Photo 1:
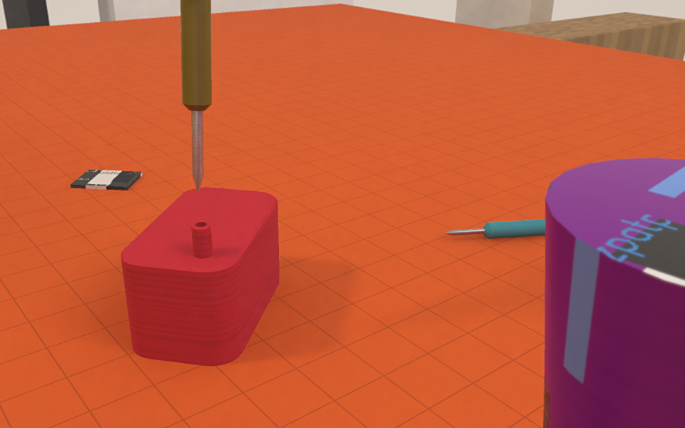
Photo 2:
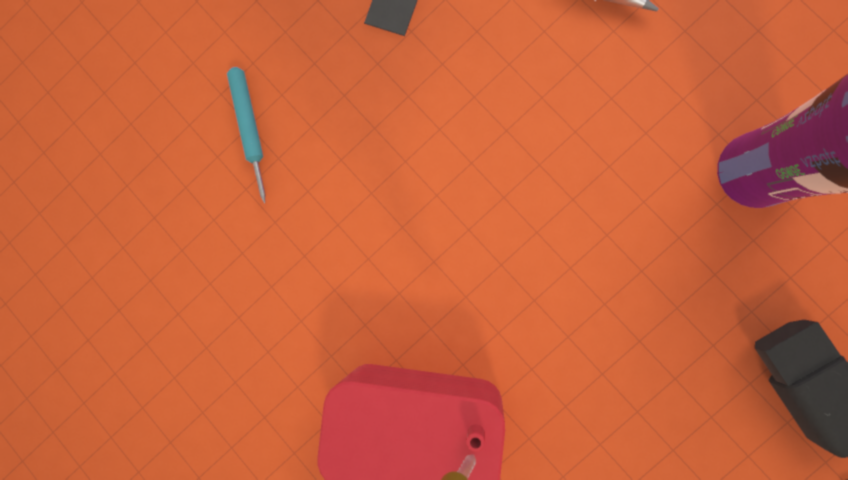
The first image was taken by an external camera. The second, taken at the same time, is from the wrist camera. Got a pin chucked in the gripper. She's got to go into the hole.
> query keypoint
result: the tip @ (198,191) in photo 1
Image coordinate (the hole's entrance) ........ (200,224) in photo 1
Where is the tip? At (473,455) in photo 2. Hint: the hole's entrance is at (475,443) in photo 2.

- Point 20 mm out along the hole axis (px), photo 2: (474,464)
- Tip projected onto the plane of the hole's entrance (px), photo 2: (474,443)
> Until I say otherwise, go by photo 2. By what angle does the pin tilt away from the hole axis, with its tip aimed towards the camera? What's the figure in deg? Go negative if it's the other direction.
0
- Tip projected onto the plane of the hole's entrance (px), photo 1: (200,223)
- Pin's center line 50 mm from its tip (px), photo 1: (196,28)
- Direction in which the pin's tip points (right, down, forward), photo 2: [0.27, 0.05, 0.96]
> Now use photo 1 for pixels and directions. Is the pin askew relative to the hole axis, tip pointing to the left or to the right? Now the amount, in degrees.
Left, 3 deg
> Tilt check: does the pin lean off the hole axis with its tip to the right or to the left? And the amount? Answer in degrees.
Left, 3 deg
